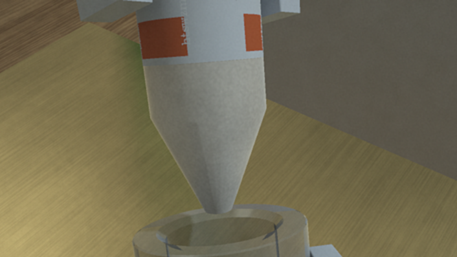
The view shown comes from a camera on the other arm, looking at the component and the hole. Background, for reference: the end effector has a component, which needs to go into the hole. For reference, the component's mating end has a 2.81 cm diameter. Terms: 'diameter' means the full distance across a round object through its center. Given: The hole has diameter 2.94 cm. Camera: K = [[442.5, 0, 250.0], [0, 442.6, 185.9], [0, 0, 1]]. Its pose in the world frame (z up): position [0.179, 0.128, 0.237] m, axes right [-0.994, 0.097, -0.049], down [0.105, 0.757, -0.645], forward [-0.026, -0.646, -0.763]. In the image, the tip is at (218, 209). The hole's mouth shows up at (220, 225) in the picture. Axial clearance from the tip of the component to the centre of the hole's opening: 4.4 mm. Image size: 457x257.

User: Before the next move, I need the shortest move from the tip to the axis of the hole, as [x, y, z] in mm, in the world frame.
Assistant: [0.0, -0.4, -0.3]
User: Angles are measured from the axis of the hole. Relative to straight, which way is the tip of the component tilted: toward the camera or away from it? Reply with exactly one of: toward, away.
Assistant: away
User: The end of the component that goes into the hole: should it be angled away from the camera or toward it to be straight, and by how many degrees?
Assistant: Toward the camera, 6°
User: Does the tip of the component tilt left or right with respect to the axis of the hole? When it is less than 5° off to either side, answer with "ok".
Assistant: ok
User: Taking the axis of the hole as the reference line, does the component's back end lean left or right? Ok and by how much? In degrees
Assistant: Right, 1°
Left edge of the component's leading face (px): (204, 210)
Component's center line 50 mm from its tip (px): (198, 2)
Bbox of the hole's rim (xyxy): [164, 210, 275, 243]
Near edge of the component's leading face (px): (218, 213)
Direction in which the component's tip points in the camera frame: [0.07, 0.95, 0.29]
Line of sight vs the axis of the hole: 75°
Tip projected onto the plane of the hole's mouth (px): (220, 225)
